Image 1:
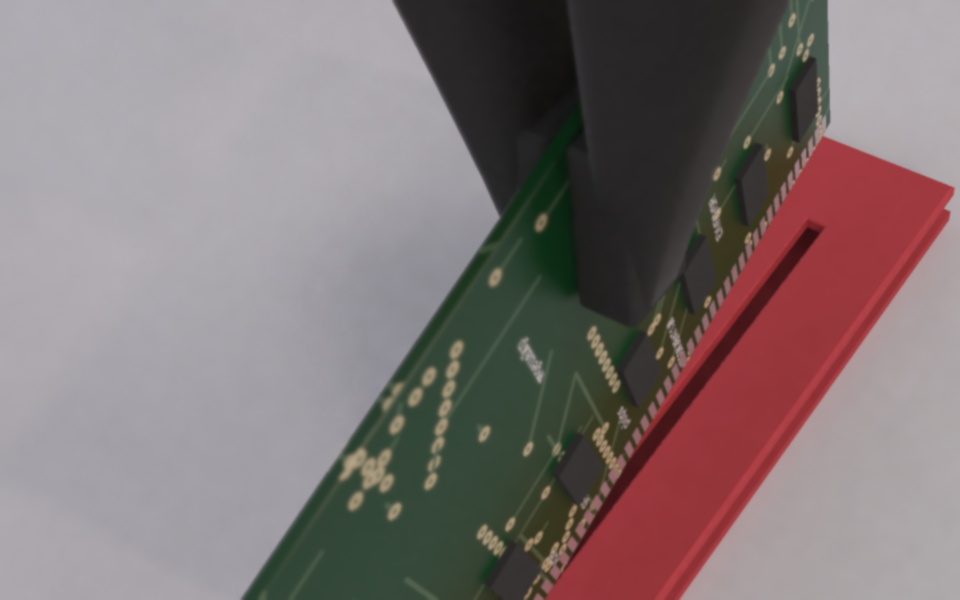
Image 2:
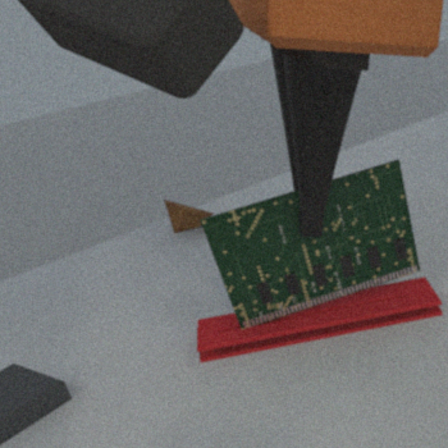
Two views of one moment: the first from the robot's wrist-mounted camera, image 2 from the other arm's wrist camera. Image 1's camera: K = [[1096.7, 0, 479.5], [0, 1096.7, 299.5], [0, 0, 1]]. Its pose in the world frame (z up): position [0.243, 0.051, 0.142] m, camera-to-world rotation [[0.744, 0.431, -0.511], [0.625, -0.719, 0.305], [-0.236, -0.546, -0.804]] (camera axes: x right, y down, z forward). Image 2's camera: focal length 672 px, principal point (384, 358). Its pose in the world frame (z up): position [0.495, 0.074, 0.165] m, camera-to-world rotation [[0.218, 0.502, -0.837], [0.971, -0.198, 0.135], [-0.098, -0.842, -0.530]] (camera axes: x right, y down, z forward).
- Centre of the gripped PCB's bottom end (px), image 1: (660, 396)
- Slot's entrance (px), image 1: (623, 475)
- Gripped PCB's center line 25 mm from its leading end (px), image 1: (627, 311)
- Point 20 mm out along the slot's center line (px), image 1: (600, 403)
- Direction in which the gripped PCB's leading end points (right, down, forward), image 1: [0.28, 0.46, 0.84]
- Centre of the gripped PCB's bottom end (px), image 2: (332, 299)
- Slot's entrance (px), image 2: (314, 312)
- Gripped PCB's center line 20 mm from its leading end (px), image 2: (322, 264)
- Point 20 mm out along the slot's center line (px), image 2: (307, 276)
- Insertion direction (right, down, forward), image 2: [0.10, 0.84, 0.53]
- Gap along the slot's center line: 5 mm
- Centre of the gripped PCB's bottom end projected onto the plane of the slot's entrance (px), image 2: (333, 308)
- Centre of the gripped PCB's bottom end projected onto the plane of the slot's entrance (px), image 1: (664, 415)

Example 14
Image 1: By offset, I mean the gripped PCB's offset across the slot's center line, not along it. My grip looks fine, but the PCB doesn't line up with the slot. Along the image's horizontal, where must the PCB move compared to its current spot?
To the left of it.

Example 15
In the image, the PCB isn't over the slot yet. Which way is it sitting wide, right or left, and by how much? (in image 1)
Right, 7 mm

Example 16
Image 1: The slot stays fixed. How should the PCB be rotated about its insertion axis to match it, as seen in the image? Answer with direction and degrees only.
clockwise 4 degrees

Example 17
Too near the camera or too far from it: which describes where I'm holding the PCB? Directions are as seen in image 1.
Too far from it.

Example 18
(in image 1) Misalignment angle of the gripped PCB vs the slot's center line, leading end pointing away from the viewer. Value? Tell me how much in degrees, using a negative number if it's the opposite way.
+5

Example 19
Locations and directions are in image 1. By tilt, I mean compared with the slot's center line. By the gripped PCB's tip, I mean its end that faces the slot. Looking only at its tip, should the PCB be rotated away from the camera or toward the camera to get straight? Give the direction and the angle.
Toward the camera, 5°

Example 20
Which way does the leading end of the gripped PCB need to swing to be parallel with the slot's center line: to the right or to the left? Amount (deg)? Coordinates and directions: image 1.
4 degrees left

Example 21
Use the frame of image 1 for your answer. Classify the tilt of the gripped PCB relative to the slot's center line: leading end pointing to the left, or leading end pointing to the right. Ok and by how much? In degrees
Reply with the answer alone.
4 degrees right
